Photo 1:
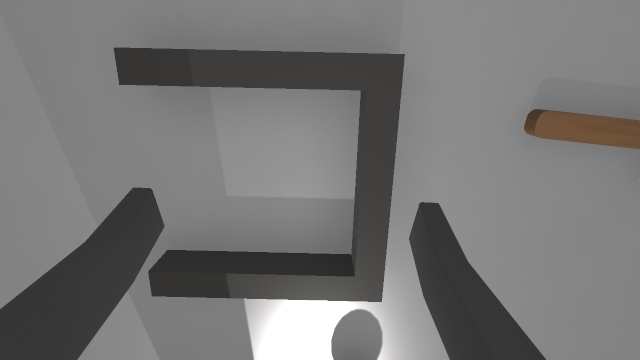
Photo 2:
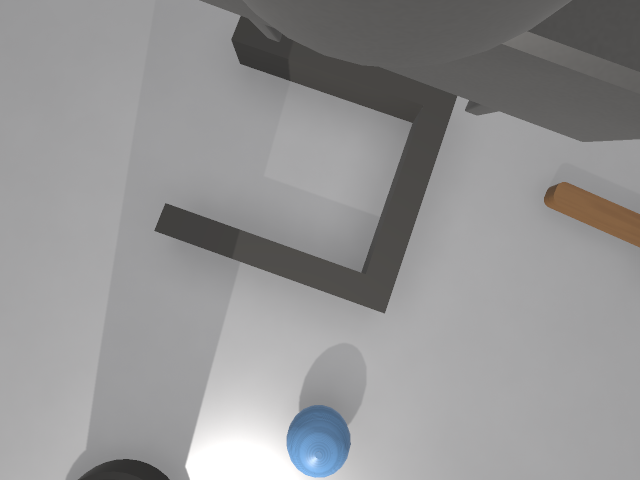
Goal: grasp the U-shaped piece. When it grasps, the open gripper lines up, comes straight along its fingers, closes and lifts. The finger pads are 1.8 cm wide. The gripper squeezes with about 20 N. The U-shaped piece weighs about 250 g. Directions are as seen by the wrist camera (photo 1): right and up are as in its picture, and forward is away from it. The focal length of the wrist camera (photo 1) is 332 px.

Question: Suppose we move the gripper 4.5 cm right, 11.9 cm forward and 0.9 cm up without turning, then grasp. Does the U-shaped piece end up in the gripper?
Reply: Yes.

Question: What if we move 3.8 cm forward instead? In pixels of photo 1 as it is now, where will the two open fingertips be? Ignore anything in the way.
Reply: (199, 201) and (390, 211)

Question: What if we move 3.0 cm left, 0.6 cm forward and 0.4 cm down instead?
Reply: (82, 218) and (325, 231)
